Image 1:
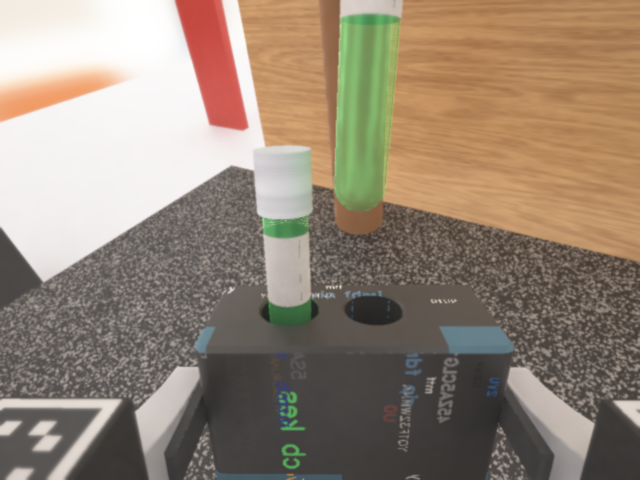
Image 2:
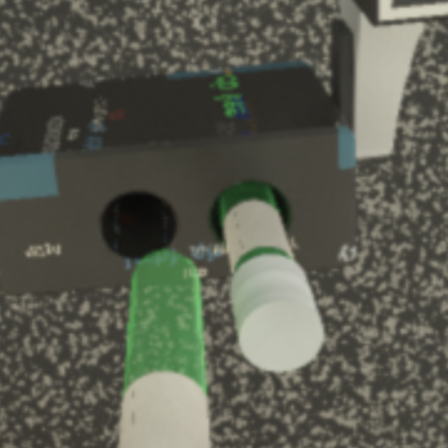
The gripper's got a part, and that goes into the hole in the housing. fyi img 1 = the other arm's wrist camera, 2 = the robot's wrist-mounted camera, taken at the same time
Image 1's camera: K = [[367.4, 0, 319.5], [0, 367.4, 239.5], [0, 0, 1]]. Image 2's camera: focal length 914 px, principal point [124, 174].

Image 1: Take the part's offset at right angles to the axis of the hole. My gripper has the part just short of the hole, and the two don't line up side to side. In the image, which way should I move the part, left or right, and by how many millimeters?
Right, 3.3 mm
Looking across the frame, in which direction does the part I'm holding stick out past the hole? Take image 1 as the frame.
To the left.
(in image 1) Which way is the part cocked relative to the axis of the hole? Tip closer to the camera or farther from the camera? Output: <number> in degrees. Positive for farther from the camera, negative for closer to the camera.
0
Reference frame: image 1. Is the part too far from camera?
No
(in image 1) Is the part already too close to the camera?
Yes
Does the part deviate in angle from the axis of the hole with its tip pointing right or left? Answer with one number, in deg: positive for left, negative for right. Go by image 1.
+2
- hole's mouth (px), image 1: [373, 307]
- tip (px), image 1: [358, 210]
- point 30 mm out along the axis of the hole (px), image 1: [379, 156]
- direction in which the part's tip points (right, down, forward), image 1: [-0.02, 0.93, 0.37]
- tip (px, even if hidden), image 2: [166, 268]
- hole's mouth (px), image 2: [138, 227]
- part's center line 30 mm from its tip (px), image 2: [164, 422]
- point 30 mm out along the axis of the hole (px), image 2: [139, 341]
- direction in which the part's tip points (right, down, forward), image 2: [0.05, -0.40, 0.91]
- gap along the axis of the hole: 22.0 mm
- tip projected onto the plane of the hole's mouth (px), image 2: [161, 194]
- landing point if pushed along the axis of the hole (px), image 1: [355, 322]
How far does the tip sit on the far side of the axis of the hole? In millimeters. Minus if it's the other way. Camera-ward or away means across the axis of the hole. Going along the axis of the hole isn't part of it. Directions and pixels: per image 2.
-5.4
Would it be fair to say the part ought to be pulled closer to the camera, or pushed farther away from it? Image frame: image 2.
pushed
